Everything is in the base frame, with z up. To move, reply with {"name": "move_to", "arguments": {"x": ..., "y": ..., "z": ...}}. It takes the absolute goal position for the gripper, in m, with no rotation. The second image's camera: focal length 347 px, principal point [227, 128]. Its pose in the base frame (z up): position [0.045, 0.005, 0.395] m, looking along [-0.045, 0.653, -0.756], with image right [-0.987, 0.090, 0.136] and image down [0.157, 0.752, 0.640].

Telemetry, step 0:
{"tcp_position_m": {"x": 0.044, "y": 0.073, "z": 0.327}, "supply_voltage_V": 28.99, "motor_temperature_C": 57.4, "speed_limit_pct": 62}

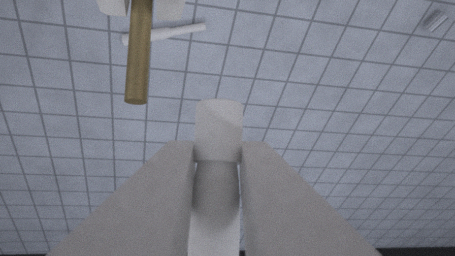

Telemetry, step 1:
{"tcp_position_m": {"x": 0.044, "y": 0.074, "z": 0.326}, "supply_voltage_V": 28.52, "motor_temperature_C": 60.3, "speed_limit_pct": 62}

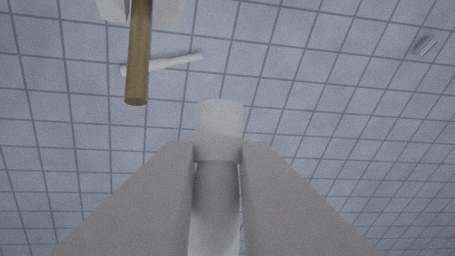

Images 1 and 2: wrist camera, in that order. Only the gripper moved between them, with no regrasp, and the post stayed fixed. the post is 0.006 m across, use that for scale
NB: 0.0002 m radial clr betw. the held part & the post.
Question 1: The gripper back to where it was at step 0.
{"name": "move_to", "arguments": {"x": 0.044, "y": 0.073, "z": 0.327}}
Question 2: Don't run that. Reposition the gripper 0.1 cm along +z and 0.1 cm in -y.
{"name": "move_to", "arguments": {"x": 0.044, "y": 0.073, "z": 0.327}}
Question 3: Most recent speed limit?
62%
